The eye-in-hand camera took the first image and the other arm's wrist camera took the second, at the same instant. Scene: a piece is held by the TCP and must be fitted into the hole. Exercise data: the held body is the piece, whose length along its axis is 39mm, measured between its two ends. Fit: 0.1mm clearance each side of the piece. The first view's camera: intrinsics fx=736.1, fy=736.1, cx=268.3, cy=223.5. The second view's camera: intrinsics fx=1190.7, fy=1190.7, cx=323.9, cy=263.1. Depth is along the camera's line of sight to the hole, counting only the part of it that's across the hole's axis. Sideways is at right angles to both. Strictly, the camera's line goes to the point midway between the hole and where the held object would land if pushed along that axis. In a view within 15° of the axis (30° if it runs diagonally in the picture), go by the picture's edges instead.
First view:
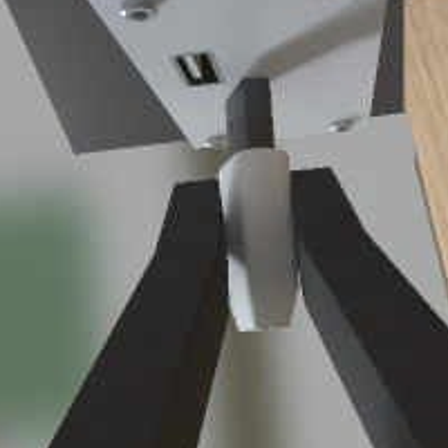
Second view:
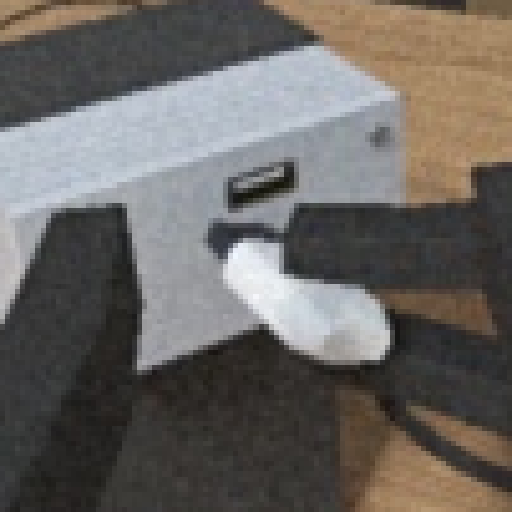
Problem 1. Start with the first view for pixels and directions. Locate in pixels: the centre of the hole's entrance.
[198, 70]
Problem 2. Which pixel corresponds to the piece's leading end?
[246, 89]
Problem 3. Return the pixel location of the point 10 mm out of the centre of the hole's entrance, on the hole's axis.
[204, 131]
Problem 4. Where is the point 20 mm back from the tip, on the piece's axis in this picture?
[255, 210]
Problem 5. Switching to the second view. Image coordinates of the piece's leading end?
[237, 234]
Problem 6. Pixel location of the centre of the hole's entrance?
[262, 185]
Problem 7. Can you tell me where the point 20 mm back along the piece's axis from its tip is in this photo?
[294, 286]
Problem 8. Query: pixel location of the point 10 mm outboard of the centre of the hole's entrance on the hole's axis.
[291, 209]
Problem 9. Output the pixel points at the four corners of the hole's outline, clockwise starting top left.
[229, 183], [292, 163], [293, 187], [231, 208]
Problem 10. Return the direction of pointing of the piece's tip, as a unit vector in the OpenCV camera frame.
[-0.50, -0.43, 0.75]
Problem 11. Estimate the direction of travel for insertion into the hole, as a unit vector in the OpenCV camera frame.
[-0.52, -0.45, 0.73]
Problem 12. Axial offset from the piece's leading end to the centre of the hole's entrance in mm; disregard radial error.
1.8 mm
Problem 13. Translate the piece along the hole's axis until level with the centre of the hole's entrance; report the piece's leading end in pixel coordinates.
[232, 229]
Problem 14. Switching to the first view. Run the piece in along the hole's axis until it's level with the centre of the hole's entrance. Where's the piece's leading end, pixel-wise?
[245, 79]
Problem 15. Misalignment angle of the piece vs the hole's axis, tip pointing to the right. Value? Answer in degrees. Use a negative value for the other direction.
1.5
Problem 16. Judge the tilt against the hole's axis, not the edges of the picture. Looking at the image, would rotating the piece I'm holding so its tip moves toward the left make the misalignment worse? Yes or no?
No
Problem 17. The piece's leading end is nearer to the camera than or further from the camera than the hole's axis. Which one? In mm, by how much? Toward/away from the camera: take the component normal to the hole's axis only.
5.5 mm further
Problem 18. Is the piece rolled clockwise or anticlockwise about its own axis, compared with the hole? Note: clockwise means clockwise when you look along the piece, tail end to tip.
clockwise
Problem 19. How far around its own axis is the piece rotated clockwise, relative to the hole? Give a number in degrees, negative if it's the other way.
22.0
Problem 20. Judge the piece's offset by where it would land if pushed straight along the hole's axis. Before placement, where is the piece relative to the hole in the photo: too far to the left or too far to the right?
It's too far to the right.
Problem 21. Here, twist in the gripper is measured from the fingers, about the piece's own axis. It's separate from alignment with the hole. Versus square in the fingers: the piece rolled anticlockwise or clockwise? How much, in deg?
17.0 degrees clockwise
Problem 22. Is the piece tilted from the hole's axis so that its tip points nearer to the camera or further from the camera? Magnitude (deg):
1.3 degrees nearer
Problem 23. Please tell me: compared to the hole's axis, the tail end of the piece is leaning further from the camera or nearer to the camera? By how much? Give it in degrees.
1.3 degrees further
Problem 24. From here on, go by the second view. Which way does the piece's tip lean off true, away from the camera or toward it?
Away
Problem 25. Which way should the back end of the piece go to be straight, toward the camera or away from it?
Away from the camera, by 2.0°.
